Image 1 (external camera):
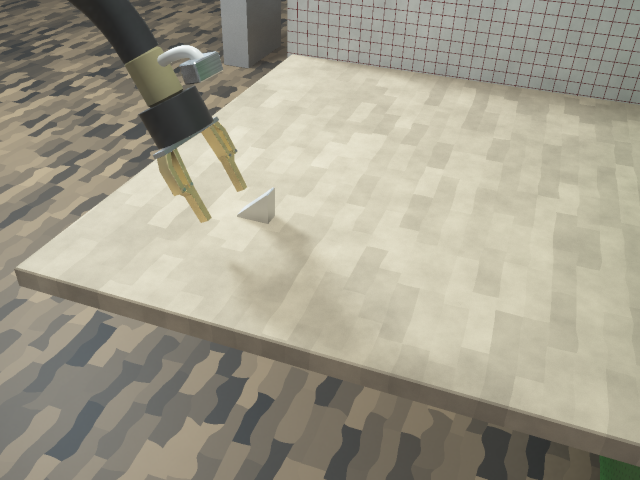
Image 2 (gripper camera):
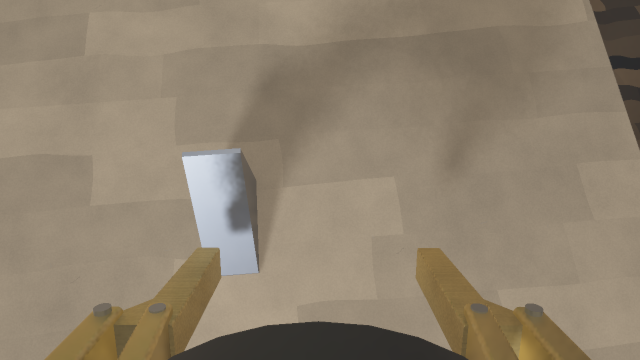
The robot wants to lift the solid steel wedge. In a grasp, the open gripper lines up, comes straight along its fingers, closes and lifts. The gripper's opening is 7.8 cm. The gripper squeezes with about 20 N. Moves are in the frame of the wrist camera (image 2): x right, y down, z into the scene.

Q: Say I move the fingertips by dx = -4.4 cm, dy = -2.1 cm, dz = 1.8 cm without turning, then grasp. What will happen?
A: It's held firmly, and lifts cleanly.

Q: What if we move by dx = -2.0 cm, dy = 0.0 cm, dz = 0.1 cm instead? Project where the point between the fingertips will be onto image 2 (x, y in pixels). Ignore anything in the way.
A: (268, 263)
